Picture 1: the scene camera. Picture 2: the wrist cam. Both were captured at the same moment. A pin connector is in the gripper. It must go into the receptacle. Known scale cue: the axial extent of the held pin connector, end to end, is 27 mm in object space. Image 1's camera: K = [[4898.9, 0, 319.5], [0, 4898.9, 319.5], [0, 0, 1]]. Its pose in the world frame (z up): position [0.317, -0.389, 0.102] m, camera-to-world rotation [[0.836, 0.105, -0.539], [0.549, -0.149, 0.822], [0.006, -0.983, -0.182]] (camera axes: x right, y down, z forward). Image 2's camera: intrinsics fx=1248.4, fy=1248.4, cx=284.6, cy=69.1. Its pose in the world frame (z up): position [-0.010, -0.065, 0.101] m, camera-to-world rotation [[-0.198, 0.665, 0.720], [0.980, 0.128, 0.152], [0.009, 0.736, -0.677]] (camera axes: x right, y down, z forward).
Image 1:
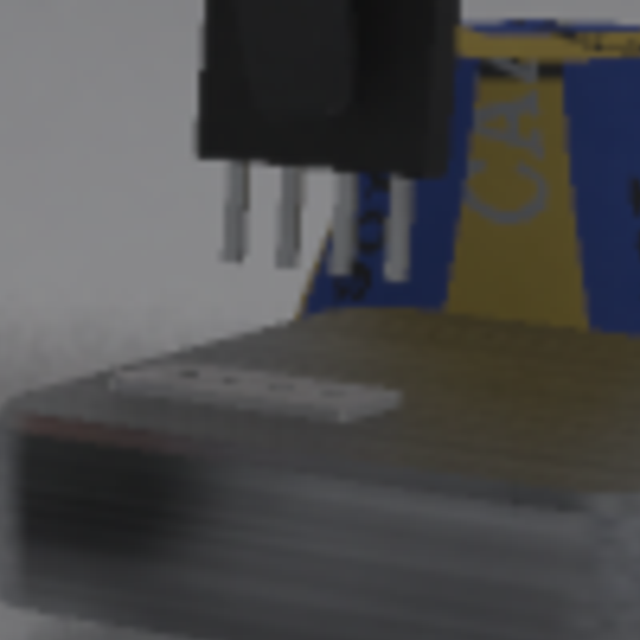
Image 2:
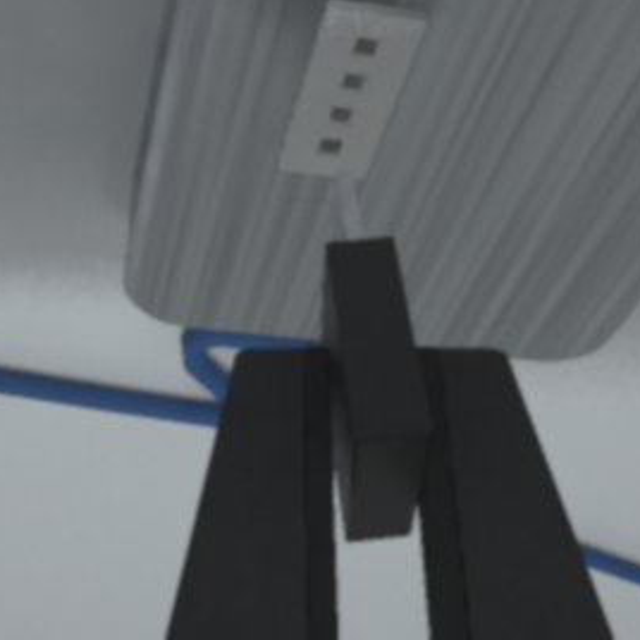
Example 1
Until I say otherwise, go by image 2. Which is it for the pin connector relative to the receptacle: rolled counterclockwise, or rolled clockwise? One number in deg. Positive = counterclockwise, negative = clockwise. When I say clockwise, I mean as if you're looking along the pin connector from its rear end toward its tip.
+11
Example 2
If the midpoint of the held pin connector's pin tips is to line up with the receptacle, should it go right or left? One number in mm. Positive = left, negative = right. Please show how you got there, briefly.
Tip at [340, 220], receptacle at [347, 100]
Gap along the axis ≈ 10.6 mm
Pushed straight in, it lands at [336, 137]
Its miss has a component of 13.0 px left
Scale that way ≈ 9.82 px/mm
Offset = 13.0 / 9.82 = 1.3 mm
Answer: -1.3
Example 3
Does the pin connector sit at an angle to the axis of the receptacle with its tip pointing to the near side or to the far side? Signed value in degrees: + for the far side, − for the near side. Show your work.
If it were straight, the pin connector would be seen about 54° from end-on
It's seen about 56° from end-on
Its rear end leans 56 - 54 = 2° to the far side, so its tip points to the near side
Answer: -2
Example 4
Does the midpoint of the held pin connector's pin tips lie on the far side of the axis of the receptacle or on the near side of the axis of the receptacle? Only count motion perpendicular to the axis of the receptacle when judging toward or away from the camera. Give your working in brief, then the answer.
Image 2: tip at [340, 220], receptacle at [347, 100]
Image 1: tip at [313, 271], receptacle at [256, 384]
Let g be the gap along the axis, d the offset away from image 2's camera, and s the offset to the right in image 2
s ≈ -1.3 mm
In image 2 it looks 11.7 mm out along the axis: 0.75 g + 0.66 d = 11.7
In image 1 it looks 5.0 mm across the axis (right is positive): 0.95 d + 0.32 s = 5.0
Solving: g = 10.6 mm, d = 5.7 mm
Answer: far side
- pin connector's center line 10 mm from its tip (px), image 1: [321, 156]
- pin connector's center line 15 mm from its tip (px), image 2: [363, 358]
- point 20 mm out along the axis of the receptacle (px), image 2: [356, 268]
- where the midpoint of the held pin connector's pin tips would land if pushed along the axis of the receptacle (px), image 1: [313, 391]
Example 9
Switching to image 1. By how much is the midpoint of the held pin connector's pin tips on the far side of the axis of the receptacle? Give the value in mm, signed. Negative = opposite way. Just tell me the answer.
-3.0
